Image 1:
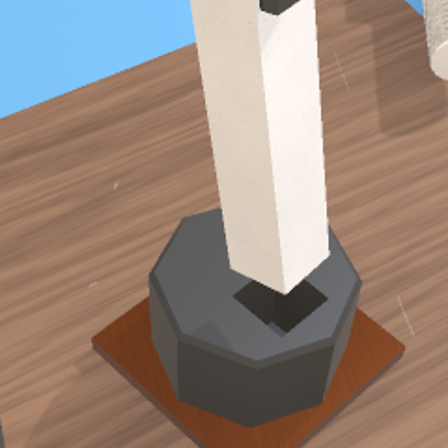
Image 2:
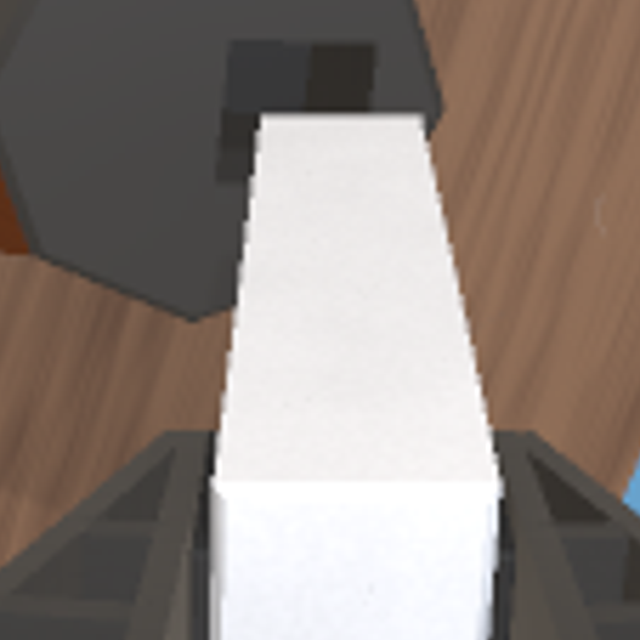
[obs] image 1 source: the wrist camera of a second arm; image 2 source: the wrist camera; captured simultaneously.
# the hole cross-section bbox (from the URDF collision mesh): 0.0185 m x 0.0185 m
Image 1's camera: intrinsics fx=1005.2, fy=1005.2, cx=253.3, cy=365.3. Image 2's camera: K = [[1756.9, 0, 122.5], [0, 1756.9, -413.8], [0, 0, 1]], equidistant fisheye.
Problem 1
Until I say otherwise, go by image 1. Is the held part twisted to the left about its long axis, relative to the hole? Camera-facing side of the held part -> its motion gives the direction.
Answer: no
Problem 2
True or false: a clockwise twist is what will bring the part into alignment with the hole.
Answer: True
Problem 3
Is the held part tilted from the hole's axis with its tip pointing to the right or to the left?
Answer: right
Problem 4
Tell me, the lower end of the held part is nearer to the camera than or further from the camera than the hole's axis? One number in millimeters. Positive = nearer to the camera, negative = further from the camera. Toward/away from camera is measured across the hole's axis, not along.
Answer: 3.1
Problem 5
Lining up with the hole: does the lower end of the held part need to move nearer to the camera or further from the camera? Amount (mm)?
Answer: further, 3.1 mm
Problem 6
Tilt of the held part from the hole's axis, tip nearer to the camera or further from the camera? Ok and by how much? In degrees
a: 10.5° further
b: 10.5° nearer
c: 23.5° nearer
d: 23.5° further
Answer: b
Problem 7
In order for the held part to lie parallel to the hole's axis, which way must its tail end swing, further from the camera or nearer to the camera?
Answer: nearer
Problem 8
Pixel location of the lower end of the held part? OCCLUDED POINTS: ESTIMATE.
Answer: (280, 264)
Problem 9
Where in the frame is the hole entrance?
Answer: (280, 297)
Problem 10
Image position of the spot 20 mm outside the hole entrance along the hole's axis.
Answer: (286, 250)
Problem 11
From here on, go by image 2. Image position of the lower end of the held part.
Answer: (338, 189)
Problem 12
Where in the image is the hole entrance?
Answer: (296, 114)
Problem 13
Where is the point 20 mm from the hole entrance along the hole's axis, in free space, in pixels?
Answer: (338, 168)
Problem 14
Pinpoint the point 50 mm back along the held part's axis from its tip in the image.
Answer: (344, 359)
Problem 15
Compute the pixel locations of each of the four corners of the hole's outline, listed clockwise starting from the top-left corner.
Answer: (229, 39), (378, 43), (360, 186), (214, 183)
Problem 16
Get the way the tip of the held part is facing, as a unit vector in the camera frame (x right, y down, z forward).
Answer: [0.11, 0.04, 0.99]
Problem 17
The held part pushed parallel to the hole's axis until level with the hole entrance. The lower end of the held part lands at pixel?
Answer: (301, 139)
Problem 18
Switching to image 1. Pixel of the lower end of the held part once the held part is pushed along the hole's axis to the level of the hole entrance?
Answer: (274, 306)
